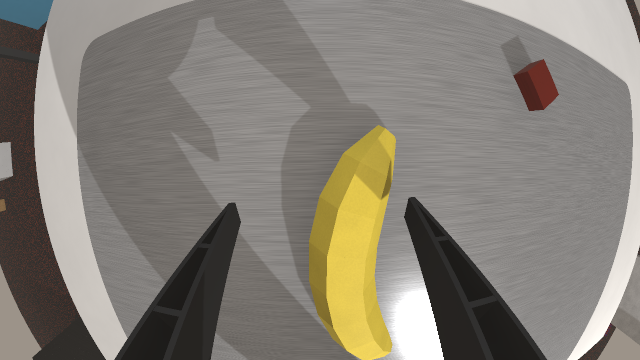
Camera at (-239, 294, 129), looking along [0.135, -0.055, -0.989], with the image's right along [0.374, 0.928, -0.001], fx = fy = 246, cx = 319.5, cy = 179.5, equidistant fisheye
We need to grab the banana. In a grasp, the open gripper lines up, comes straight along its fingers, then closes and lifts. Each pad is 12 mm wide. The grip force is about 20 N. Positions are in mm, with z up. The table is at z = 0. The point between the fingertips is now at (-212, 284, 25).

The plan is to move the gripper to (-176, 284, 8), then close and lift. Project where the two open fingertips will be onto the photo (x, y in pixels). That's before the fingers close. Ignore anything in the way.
(275, 262) and (412, 255)

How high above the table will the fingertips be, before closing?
8 mm

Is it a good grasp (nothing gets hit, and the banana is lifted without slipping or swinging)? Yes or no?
Yes

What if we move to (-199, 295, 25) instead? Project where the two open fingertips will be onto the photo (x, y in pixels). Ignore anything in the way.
(270, 229) and (432, 222)

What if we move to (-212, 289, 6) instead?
(256, 198) and (401, 194)

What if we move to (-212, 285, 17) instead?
(245, 207) and (403, 202)
